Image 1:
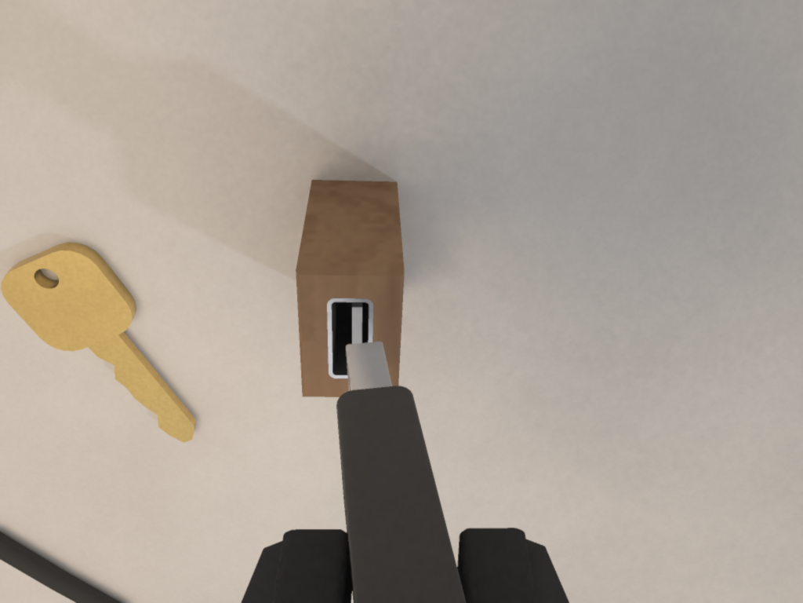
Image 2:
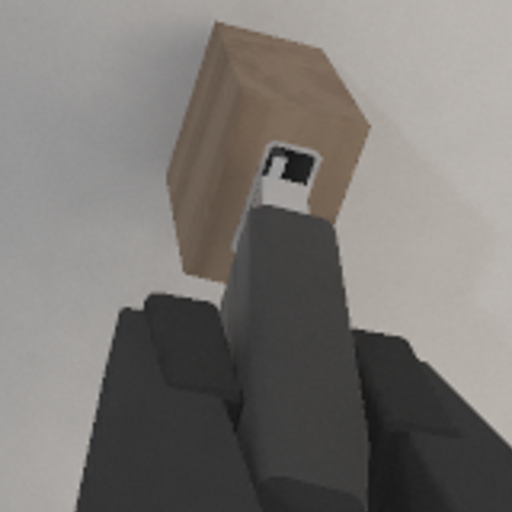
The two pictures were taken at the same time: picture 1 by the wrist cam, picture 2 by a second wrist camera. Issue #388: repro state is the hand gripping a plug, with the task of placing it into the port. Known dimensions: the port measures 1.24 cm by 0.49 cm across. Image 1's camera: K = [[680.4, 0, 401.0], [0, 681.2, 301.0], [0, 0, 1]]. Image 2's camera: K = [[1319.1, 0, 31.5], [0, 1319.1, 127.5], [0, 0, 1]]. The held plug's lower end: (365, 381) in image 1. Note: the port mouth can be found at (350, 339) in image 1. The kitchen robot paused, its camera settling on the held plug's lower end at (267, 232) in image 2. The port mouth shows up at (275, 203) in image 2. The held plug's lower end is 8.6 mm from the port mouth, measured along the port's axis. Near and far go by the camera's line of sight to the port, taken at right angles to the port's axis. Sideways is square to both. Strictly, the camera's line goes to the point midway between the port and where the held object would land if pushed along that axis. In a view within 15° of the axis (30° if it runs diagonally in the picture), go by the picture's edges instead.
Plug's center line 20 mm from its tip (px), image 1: (385, 501)
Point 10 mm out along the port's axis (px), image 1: (348, 388)
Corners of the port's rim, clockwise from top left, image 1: (331, 301), (369, 302), (367, 375), (332, 375)
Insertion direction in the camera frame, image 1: [-0.04, -0.56, 0.83]
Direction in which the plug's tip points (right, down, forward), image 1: [-0.14, -0.50, 0.86]
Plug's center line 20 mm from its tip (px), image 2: (272, 336)
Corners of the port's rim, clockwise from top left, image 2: (271, 144), (316, 156), (279, 260), (235, 249)
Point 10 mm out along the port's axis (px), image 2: (290, 243)
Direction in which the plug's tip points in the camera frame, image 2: [0.14, -0.37, 0.92]
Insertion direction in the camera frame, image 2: [0.03, -0.34, 0.94]
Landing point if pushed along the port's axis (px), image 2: (256, 198)
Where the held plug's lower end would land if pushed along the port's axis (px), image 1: (366, 340)
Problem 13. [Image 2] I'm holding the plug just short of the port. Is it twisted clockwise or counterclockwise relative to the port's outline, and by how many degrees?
Counterclockwise, 3 degrees.
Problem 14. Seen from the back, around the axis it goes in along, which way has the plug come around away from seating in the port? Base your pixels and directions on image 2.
Counterclockwise
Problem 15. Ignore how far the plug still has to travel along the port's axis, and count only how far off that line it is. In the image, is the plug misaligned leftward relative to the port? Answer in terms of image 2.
Yes
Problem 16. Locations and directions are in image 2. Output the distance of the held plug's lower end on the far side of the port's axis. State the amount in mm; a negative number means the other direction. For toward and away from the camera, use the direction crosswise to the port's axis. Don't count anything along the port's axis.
-1.3
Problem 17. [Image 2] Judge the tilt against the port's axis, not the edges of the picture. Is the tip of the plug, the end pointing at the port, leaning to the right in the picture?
Yes
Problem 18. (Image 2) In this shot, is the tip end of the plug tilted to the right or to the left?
It's tilted to the right.
